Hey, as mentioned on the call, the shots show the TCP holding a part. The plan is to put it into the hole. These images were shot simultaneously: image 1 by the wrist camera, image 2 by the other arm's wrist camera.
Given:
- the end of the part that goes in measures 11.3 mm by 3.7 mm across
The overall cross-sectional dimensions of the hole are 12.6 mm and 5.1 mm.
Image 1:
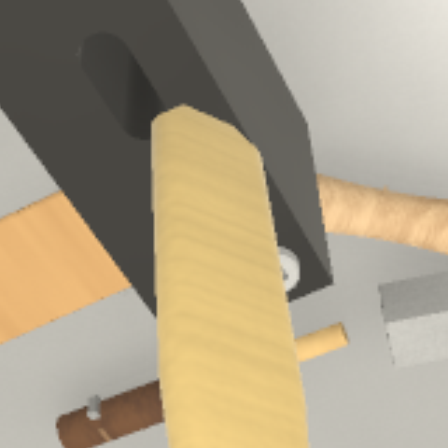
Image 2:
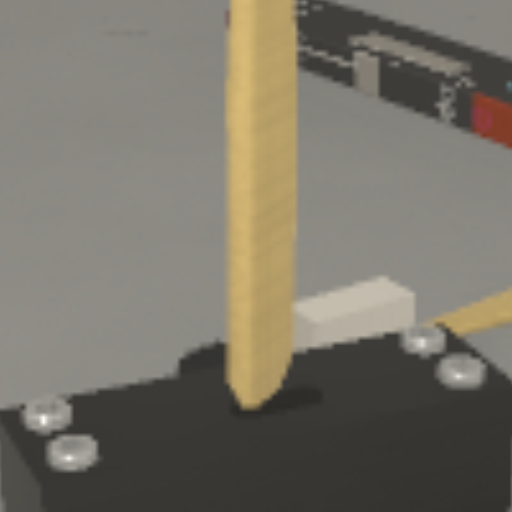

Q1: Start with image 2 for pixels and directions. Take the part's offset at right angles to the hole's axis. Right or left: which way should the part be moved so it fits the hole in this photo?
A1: right

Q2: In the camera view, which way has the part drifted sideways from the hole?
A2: To the left

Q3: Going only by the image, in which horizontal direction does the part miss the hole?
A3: Leftward

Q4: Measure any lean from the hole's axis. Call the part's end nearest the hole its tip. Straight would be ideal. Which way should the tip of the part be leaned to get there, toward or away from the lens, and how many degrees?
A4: Toward the lens, 2°

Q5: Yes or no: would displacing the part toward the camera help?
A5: No

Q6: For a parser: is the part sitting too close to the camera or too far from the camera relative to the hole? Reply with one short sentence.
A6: It is too close to the camera.

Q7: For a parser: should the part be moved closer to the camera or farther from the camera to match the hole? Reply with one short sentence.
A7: It should be moved farther from the camera.

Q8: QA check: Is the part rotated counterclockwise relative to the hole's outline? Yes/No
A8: Yes

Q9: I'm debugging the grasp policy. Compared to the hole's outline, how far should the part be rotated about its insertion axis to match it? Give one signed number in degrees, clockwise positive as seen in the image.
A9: 35°
